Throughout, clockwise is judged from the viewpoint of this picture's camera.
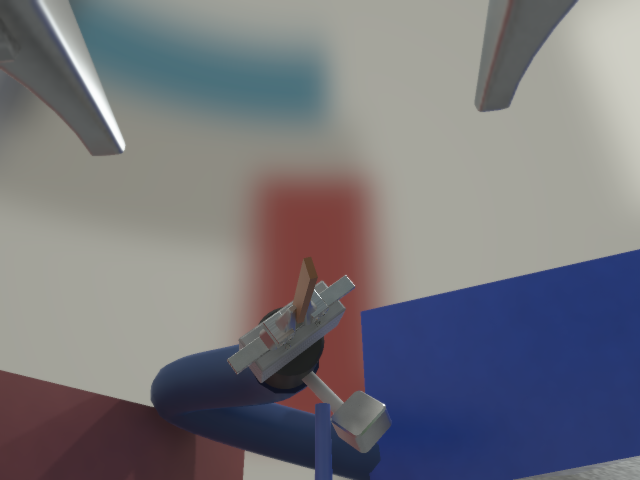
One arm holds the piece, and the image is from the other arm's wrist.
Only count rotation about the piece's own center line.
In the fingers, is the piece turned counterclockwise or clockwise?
clockwise
